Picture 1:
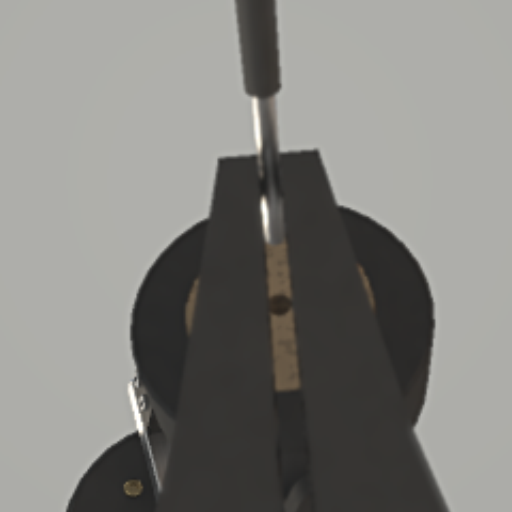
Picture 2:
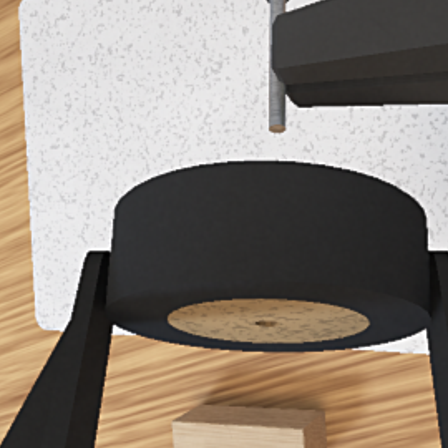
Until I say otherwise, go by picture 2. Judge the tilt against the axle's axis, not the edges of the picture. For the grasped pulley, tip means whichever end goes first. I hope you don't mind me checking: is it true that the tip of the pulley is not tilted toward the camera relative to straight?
No
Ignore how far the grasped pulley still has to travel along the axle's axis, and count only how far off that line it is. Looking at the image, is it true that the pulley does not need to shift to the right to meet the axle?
No
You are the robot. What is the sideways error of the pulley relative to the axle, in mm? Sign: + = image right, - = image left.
-1.2 mm
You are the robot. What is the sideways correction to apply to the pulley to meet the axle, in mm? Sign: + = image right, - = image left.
+1.2 mm
